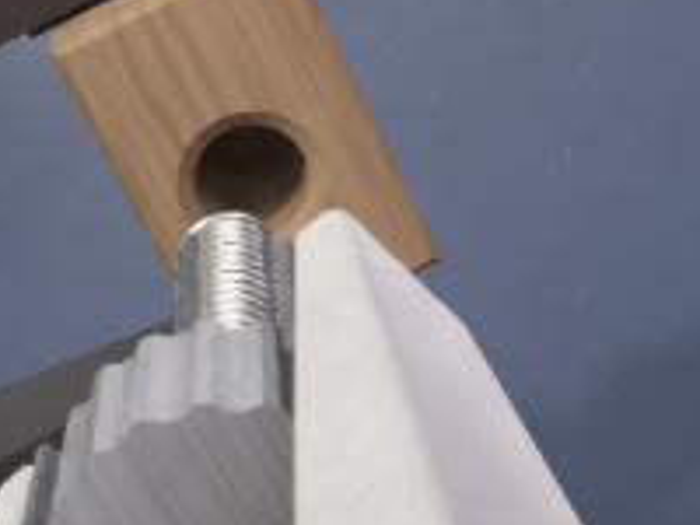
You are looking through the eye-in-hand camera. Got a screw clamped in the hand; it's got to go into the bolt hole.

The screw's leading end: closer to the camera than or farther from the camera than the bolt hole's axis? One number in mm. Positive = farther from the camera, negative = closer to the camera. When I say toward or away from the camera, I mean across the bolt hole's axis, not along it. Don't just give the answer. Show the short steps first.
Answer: Tip at [231, 258], bolt hole at [252, 185]
Gap along the axis ≈ 4.4 mm
Pushed straight in, it lands at [229, 244]
Its miss has a component of 54.2 px farther from the camera
Scale that way ≈ 8.48 px/mm
Offset = 54.2 / 8.48 = 6.4 mm
Answer: 6.4
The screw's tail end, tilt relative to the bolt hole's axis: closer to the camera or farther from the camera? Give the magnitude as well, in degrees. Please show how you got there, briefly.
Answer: If it were straight, the screw would be seen about 21° from end-on
It's seen about 28° from end-on
Its tail end leans 28 - 21 = 7° farther from the camera, so its tip points closer to the camera
Answer: 7 degrees farther
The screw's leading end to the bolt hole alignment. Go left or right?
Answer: Right
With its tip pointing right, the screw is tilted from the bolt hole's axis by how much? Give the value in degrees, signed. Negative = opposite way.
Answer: 4
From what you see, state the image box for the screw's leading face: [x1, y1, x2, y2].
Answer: [178, 211, 283, 304]
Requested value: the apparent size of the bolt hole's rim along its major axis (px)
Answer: 118
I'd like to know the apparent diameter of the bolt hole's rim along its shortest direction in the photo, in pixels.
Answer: 111
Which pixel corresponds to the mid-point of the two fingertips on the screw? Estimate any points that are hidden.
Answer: [227, 407]
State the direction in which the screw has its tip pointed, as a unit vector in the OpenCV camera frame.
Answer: [0.00, -0.37, 0.93]
